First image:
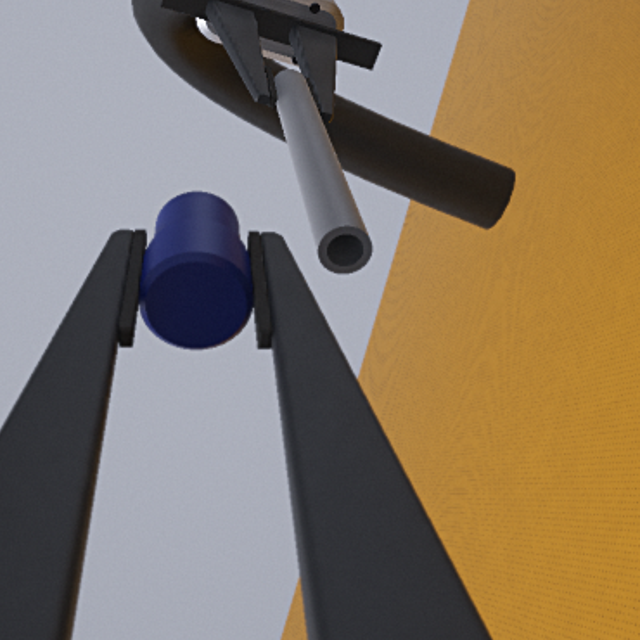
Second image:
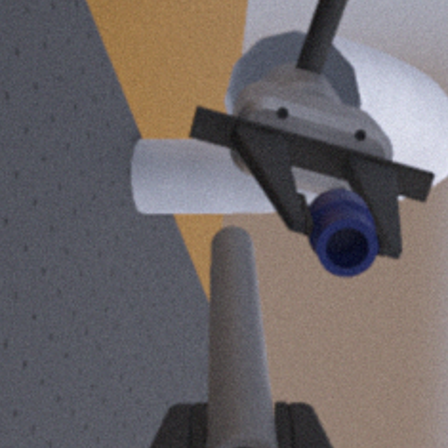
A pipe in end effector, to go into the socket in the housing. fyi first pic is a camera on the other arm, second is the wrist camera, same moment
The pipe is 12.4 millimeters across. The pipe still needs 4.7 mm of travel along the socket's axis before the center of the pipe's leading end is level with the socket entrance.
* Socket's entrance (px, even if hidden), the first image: [197, 229]
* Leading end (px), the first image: [345, 250]
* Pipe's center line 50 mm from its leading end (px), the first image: [315, 163]
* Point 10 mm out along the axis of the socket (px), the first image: [197, 209]
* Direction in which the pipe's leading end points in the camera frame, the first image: [0.01, 0.40, -0.92]
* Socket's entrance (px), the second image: [347, 248]
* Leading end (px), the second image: [232, 246]
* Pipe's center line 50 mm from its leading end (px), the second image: [235, 310]
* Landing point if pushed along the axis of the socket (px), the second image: [232, 241]
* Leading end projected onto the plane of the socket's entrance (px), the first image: [348, 260]
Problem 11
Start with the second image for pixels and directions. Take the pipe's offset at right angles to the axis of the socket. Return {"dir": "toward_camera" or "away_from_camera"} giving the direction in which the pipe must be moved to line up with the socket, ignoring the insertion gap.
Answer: {"dir": "away_from_camera"}
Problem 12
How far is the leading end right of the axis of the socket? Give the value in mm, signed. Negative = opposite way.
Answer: -32.9
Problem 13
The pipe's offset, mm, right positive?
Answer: -32.9 mm
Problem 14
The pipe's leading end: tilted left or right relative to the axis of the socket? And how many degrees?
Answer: Left, 1°
